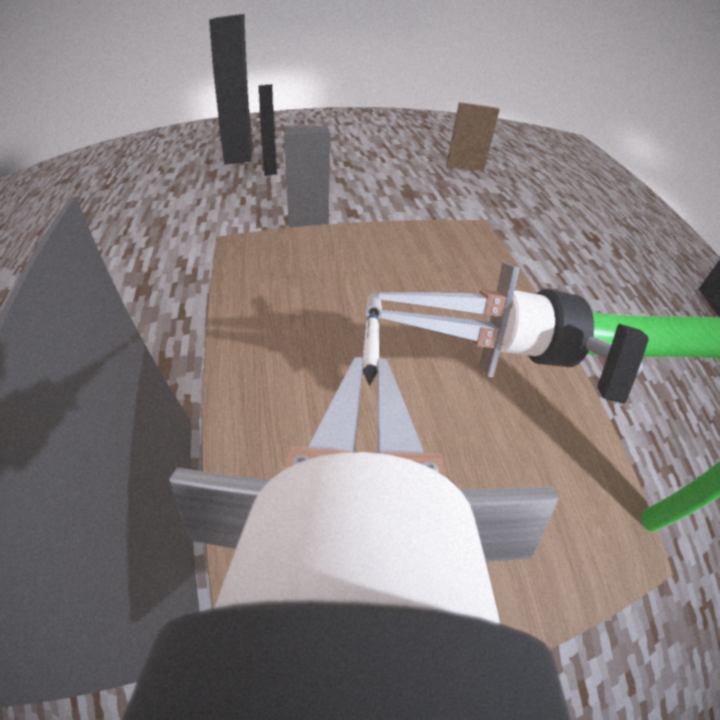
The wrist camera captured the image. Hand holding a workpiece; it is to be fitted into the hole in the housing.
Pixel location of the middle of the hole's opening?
(373, 313)

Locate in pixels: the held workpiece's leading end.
(372, 319)

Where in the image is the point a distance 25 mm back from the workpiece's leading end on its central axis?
(372, 329)

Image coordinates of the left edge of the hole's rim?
(367, 312)

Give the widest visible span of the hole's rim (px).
12

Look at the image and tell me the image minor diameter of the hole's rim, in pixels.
11

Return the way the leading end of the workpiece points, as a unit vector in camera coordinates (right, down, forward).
[0.04, -0.37, 0.93]

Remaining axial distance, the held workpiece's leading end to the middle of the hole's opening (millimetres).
Can't tell exactly from nearly end-on: roughly 7 to 36 mm. A look from the side would settle it.

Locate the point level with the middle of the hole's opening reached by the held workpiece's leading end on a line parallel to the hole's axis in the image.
(372, 314)

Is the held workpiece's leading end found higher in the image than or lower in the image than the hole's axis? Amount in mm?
1.1 mm lower

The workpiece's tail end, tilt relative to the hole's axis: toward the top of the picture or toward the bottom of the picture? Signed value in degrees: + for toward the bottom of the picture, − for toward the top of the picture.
0
